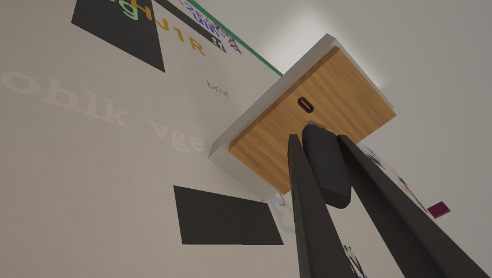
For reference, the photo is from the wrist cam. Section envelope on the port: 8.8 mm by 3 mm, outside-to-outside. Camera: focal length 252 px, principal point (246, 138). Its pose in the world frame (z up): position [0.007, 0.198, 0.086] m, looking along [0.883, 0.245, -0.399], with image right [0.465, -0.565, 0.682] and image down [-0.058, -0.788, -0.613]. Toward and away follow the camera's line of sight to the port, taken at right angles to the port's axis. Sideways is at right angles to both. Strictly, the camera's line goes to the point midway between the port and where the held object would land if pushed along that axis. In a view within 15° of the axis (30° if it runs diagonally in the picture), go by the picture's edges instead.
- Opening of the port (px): (305, 105)
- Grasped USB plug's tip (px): (316, 125)
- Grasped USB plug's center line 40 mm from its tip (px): (331, 197)
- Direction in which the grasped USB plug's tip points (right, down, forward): [0.15, -0.51, 0.85]
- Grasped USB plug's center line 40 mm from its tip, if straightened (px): (345, 195)
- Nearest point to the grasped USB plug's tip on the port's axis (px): (315, 131)
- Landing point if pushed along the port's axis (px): (306, 100)

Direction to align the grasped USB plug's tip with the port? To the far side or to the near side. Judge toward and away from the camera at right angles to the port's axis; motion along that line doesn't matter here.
Far side

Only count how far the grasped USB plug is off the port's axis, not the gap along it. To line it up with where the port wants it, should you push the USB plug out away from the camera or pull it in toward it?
Push out

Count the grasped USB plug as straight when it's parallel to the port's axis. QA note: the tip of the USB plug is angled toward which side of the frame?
Right

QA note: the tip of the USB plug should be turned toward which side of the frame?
Left

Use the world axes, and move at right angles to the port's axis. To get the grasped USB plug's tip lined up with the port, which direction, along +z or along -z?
-z

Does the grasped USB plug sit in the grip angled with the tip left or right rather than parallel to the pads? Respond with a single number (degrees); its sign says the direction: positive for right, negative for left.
8

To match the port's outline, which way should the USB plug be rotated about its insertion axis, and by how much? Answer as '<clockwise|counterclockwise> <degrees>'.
clockwise 23

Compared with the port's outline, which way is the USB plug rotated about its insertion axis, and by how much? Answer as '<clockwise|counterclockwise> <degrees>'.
counterclockwise 23

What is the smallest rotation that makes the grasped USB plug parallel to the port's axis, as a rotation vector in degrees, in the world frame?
[-3, 4, 3]

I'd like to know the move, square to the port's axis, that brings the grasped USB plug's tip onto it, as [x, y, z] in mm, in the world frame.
[1.0, -1.5, -2.0]

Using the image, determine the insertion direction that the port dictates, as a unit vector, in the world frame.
[0.82, 0.57, 0.00]

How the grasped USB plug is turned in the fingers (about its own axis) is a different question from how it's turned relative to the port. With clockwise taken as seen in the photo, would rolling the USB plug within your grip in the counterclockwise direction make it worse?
No
